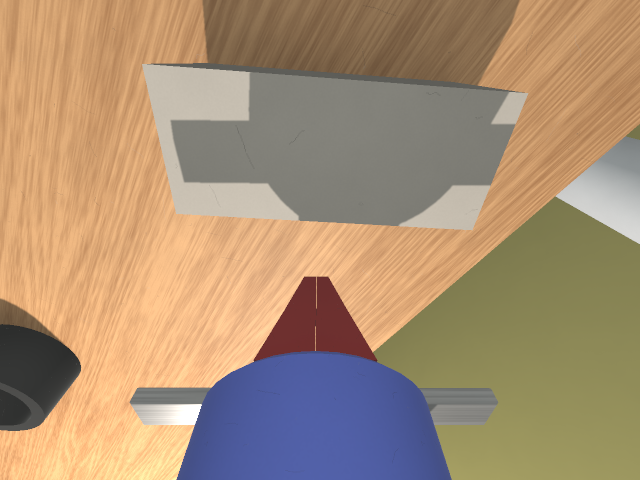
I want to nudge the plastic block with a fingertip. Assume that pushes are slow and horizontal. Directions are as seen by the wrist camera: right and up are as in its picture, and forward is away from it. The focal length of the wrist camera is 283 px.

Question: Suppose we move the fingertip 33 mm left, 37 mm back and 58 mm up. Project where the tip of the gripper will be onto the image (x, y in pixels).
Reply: [240, 168]

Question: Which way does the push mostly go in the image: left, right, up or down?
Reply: up

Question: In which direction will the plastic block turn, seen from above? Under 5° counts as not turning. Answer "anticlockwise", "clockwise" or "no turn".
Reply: clockwise

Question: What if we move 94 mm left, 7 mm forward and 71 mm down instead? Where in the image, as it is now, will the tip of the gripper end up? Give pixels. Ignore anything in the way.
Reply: [158, 403]

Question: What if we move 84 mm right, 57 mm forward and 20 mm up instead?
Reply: [425, 248]
